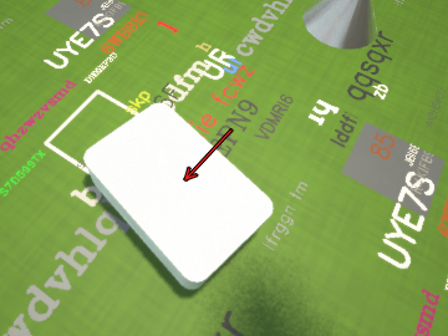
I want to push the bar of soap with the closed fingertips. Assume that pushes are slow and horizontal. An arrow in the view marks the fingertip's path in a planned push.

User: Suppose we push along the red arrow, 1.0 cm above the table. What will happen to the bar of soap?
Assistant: It slides along with almost no turn.
